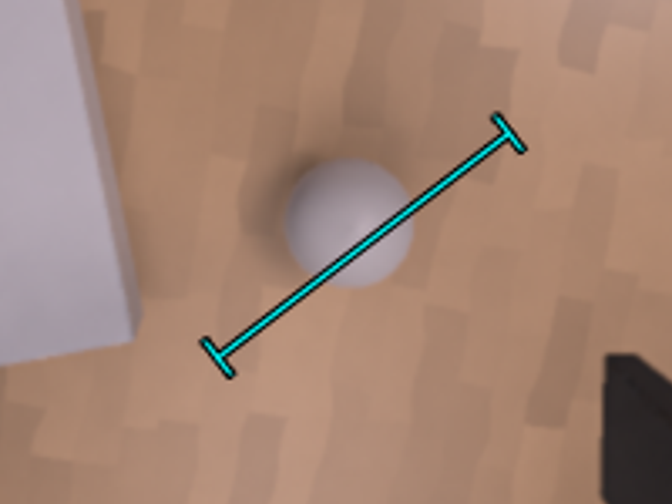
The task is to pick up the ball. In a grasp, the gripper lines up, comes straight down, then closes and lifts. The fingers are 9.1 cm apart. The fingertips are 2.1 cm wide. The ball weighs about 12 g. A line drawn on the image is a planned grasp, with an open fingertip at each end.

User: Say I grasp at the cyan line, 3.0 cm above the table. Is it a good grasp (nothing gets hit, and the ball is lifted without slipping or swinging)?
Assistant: No
